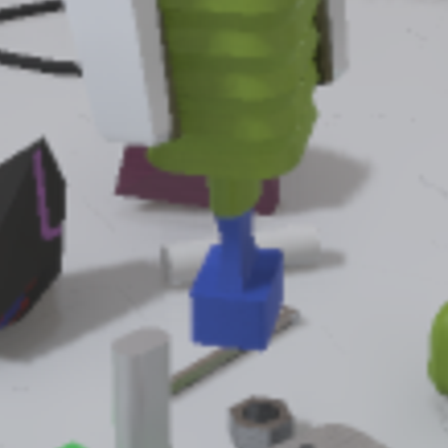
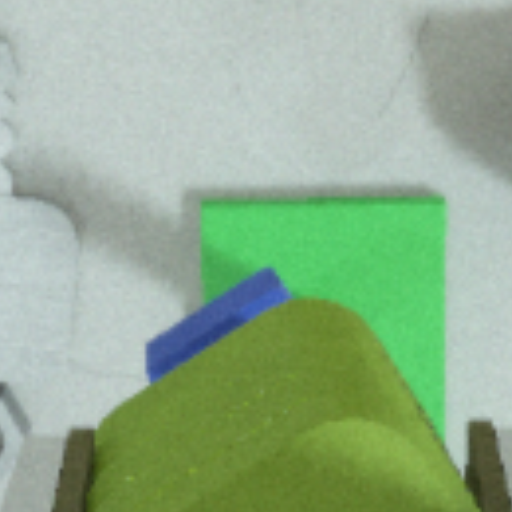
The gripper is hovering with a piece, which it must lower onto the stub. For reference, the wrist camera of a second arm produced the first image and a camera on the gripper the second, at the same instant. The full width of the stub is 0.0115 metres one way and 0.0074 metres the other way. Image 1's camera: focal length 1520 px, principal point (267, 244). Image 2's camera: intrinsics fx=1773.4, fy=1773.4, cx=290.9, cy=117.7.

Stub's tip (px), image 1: (140, 341)
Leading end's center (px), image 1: (238, 321)
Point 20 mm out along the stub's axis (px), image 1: (138, 242)
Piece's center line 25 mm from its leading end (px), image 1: (235, 199)
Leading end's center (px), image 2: (236, 350)
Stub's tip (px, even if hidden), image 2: (314, 458)
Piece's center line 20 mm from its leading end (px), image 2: (250, 405)
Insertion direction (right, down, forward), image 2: [-0.01, -0.20, 0.98]
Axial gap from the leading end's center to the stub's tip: 7 mm
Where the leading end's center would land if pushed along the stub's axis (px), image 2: (238, 332)
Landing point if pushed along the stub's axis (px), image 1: (238, 354)

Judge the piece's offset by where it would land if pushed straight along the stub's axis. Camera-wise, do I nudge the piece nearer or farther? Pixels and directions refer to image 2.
farther

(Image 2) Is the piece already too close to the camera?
Yes

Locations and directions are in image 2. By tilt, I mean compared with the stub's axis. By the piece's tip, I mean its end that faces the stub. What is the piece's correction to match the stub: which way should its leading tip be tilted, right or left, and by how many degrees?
Right, 5 degrees

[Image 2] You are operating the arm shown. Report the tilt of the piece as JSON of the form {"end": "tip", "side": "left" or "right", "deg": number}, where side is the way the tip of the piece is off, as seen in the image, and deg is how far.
{"end": "tip", "side": "left", "deg": 5}

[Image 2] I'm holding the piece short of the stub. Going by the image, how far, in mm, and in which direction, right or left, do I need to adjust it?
9 mm, right

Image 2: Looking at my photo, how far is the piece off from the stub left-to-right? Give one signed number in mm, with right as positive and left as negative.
-9 mm

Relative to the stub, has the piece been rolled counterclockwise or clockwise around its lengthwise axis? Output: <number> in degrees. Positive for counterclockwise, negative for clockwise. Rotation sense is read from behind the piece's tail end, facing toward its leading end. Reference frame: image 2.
31

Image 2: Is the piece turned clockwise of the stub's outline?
No.

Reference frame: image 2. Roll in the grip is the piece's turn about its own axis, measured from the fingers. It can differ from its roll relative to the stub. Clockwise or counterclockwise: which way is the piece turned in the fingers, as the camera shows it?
counterclockwise

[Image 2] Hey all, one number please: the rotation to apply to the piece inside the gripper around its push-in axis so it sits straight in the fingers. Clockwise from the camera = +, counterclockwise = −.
31°

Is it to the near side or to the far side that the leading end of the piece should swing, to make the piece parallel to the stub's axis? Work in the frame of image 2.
Near side

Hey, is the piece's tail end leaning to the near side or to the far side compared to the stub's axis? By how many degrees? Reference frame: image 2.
3° to the near side

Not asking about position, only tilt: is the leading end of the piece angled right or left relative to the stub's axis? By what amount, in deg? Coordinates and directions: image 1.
2° right
